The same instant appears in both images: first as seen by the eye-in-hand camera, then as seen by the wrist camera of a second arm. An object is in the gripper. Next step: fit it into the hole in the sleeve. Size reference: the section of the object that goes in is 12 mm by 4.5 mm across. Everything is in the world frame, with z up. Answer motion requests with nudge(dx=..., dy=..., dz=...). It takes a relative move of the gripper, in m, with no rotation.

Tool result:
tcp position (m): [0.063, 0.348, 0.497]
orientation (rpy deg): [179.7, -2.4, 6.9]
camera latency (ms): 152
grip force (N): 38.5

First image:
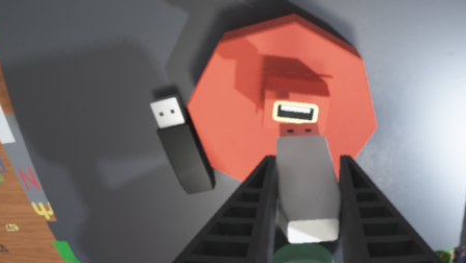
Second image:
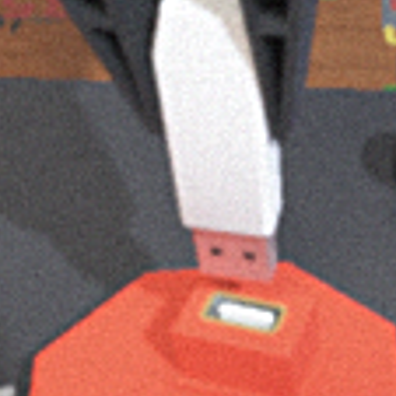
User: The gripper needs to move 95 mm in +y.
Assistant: nudge(dx=0.000, dy=0.095, dz=0.000)

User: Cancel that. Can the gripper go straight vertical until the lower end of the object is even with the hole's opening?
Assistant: nudge(dx=0.000, dy=0.000, dz=-0.011)
